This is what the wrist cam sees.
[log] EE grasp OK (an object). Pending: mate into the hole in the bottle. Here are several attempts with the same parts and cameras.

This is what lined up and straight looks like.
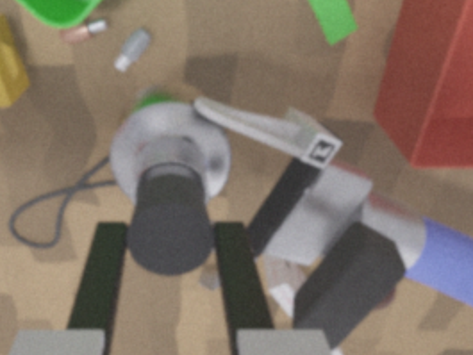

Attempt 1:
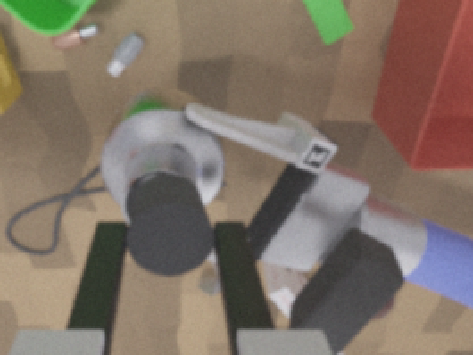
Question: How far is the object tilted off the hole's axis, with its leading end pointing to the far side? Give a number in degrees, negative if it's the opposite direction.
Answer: 0
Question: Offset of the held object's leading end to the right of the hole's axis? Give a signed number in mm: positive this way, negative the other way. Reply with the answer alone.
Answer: 3
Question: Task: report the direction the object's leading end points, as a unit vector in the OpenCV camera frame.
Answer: [-0.04, -0.47, 0.88]
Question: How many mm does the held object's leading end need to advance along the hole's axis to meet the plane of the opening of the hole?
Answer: 1 mm

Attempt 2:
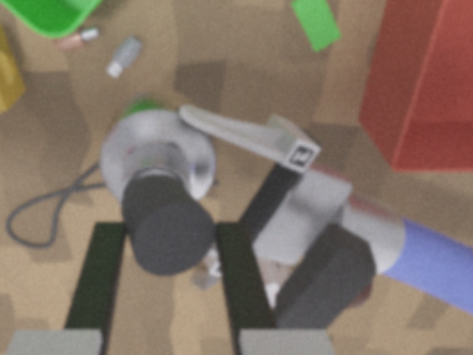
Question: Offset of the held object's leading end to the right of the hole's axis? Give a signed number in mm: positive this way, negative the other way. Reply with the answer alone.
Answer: -1
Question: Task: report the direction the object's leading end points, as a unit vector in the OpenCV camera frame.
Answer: [-0.32, -0.46, 0.83]
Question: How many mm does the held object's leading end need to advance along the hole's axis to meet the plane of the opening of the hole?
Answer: 17 mm

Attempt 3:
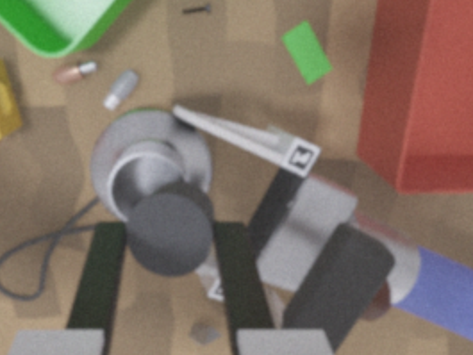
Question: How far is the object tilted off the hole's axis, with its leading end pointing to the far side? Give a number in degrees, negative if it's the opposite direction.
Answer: 0
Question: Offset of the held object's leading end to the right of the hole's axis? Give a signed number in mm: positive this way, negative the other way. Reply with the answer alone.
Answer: 16
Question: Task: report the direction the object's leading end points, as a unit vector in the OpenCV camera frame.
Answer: [0.20, -0.26, 0.95]
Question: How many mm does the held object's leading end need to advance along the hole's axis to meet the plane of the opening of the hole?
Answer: Hard to tell at this size: about 0 to 11 mm. A closer look would help.
